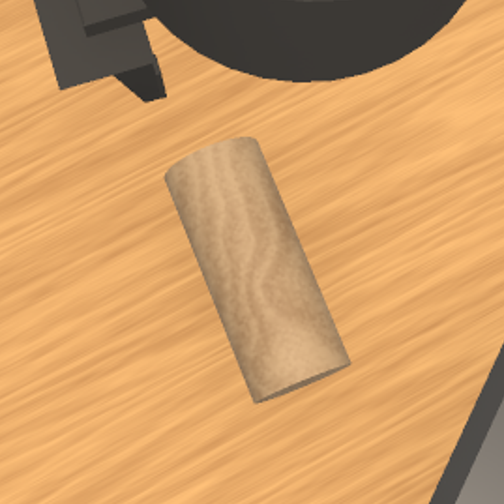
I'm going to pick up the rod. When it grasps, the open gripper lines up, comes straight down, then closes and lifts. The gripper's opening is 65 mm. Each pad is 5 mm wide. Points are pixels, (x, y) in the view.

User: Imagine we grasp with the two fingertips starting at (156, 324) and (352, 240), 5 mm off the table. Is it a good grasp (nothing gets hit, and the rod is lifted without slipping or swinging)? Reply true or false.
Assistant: true
